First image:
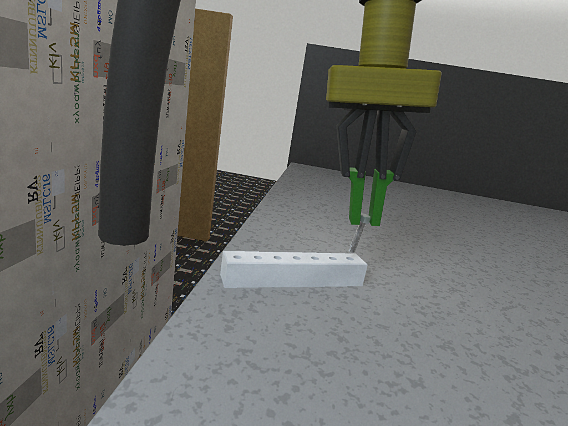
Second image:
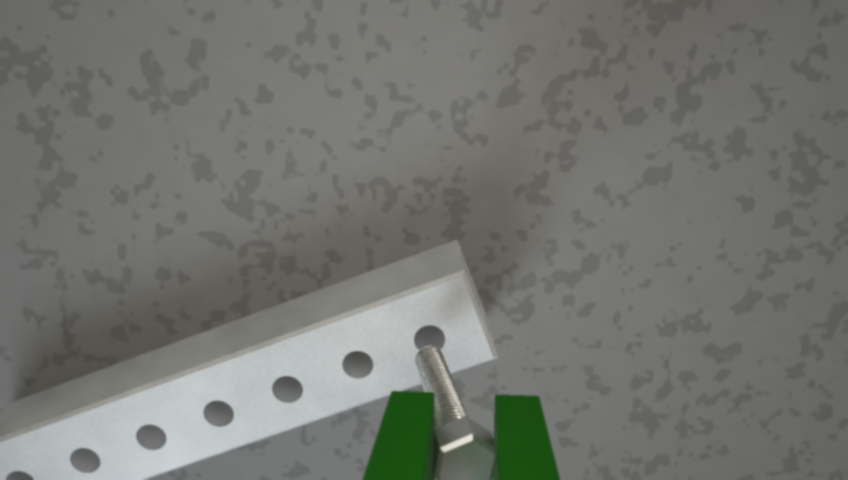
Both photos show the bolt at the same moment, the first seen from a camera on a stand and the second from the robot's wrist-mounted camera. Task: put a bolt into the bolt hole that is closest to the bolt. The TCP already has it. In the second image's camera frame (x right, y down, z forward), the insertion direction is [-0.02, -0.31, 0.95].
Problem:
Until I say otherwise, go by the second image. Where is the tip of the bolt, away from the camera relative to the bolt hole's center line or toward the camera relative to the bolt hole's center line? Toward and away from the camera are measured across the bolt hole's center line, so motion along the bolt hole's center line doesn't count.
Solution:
away

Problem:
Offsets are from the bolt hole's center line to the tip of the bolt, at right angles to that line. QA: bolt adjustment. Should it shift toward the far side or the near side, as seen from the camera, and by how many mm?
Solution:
Near side, 0.8 mm

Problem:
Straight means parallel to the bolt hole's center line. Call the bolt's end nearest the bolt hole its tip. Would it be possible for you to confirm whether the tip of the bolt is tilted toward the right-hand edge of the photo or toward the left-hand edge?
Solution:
It is tilted toward the left-hand edge.
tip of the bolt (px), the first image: [351, 251]
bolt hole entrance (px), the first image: [350, 258]
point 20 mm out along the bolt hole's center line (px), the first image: [353, 243]
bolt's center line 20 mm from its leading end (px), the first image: [357, 236]
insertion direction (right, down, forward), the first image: [-0.16, 0.94, 0.30]
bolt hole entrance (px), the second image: [429, 339]
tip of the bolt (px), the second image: [428, 357]
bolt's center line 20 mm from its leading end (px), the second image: [442, 397]
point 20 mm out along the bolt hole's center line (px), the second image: [431, 374]
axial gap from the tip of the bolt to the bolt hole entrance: 9.4 mm
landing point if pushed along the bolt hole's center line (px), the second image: [427, 342]
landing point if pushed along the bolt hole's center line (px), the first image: [349, 258]
